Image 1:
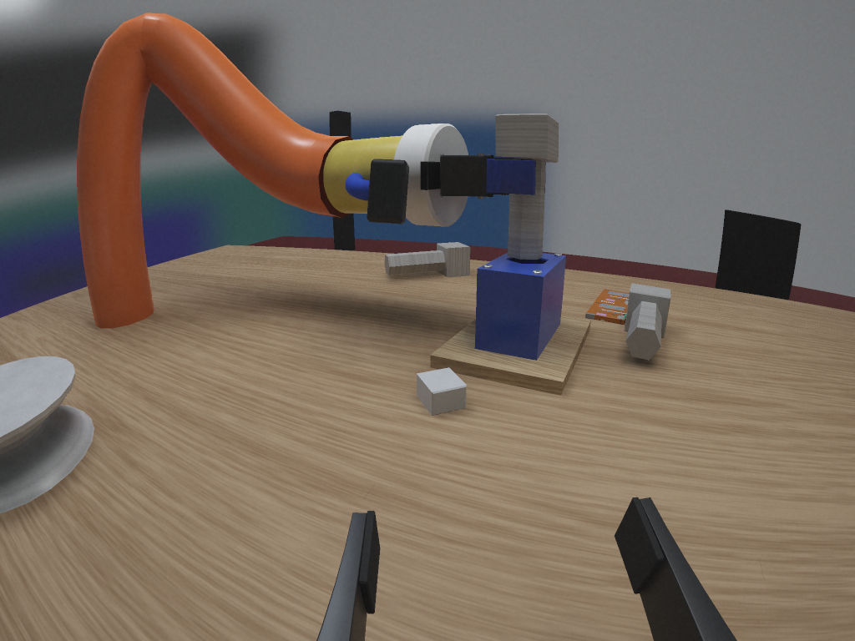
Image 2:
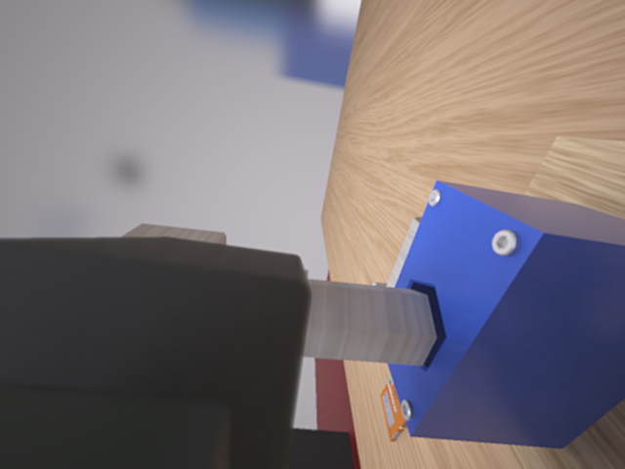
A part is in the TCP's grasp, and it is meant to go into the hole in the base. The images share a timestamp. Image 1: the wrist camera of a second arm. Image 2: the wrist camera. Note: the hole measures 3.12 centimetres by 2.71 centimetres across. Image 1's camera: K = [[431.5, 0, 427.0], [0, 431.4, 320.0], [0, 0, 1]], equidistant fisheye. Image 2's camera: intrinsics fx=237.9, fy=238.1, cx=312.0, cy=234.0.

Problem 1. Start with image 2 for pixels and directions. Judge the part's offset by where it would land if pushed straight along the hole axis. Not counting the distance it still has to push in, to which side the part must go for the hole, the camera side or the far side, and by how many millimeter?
To the far side, 1.6 mm.

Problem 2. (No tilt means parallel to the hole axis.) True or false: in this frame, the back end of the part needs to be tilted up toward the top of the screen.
True

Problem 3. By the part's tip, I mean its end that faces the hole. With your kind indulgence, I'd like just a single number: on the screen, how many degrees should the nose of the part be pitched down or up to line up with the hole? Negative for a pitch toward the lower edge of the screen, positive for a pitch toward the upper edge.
-1.6°

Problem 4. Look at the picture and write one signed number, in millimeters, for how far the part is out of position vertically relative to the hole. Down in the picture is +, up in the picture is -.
+1.3 mm

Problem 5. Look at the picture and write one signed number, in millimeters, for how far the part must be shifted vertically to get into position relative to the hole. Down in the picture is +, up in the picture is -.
-1.3 mm

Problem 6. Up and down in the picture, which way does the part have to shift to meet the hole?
Up
